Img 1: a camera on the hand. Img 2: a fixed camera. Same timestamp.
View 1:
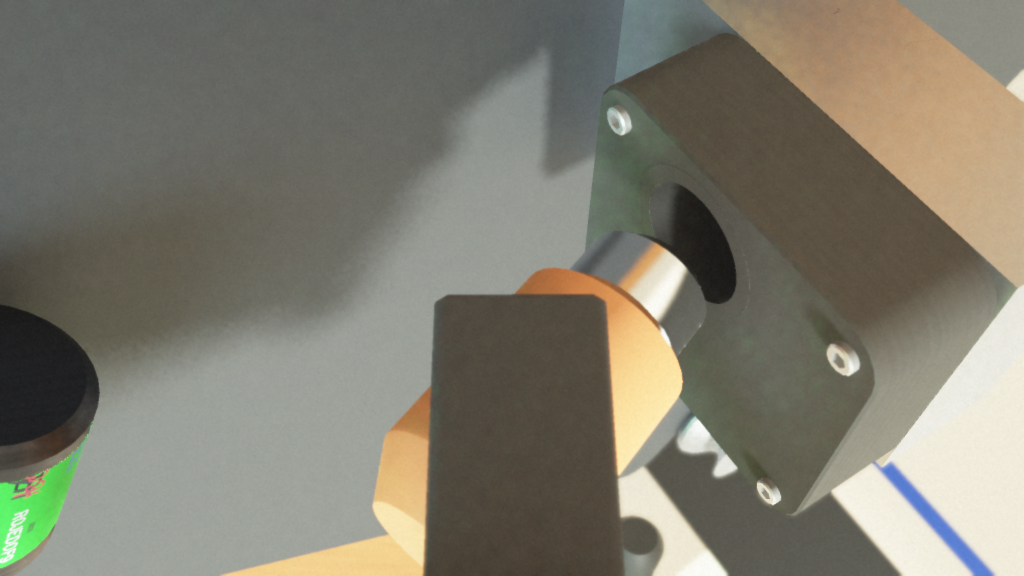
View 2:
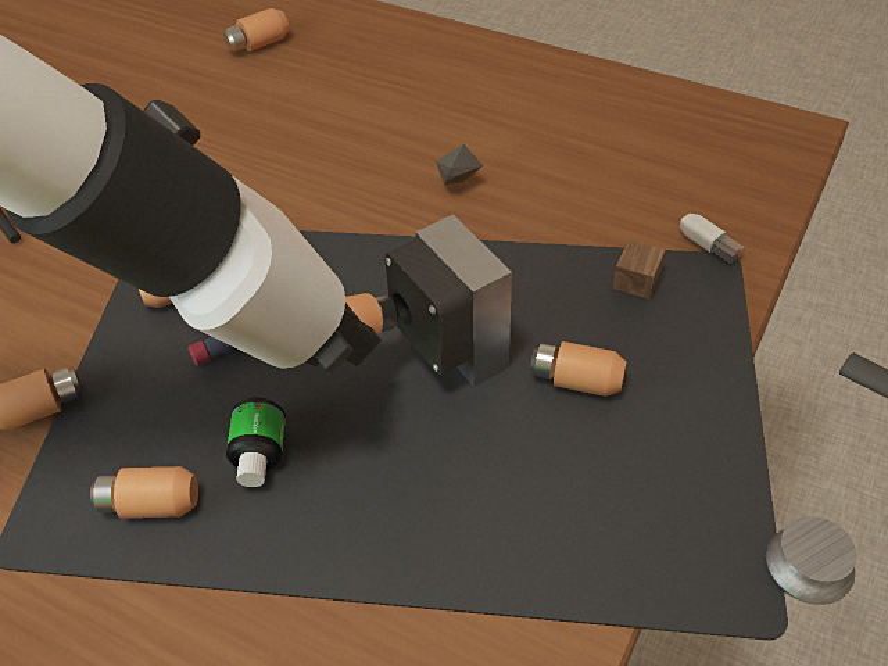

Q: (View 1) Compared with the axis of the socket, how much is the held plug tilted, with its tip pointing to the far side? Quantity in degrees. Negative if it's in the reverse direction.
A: 10

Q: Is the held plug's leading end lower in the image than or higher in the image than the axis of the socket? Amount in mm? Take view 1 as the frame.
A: Lower, 1.0 mm

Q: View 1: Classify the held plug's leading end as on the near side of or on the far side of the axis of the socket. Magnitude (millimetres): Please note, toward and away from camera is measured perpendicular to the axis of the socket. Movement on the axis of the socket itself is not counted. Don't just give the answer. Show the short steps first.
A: View 1: tip at (658, 269), socket at (691, 243)
View 2: tip at (391, 312), socket at (402, 308)
Let g be the gap along the axis, d the offset away from view 1's camera, and s the offset downward in view 1
s ≈ 1.0 mm
In view 1 it looks 5.6 mm out along the axis: 0.89 g + 0.46 d = 5.6
In view 2 it looks -0.6 mm across the axis (down is positive): 0.97 d - 0.23 s = -0.6
Solving: g = 6.5 mm, d = -0.4 mm
Final answer: Near side, 0.4 mm
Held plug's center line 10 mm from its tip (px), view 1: (617, 318)
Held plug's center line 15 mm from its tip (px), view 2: (367, 316)
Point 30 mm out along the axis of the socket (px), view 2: (353, 332)
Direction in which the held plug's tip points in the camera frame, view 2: [0.80, -0.17, 0.57]
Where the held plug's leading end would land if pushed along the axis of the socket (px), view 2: (402, 306)
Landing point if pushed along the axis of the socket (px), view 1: (695, 248)

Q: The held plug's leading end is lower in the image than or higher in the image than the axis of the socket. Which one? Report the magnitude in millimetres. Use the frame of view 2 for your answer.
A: Higher, 0.6 mm
